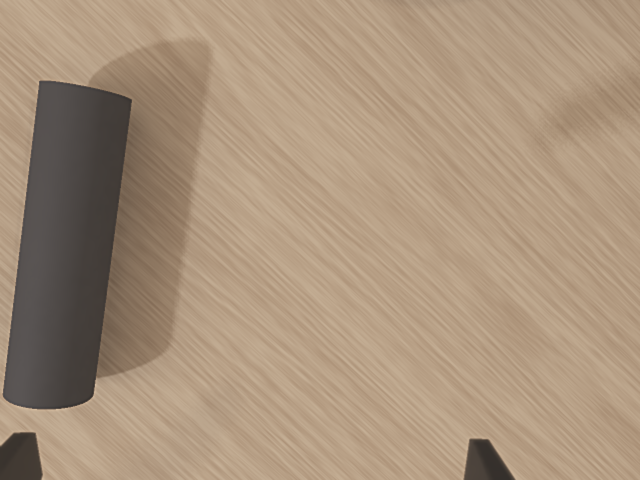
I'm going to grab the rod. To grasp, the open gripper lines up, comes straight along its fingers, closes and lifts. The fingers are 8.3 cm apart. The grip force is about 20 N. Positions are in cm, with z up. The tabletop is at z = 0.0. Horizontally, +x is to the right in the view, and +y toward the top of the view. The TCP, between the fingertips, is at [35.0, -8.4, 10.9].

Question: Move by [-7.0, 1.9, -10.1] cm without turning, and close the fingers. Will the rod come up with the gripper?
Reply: Yes

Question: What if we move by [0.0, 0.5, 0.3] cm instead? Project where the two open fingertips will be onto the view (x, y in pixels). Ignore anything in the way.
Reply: [31, 437] and [471, 443]
